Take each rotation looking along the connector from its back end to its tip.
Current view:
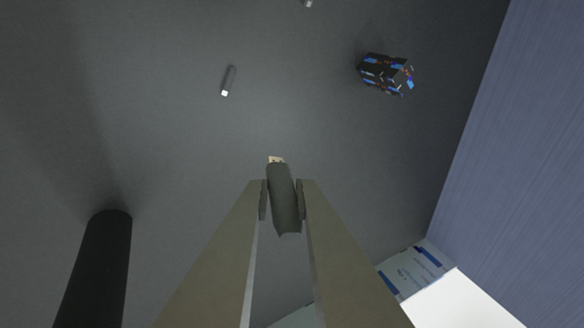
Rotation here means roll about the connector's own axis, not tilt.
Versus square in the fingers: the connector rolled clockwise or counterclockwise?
Clockwise
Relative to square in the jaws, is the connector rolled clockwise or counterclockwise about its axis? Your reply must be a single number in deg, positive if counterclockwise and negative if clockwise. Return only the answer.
-16
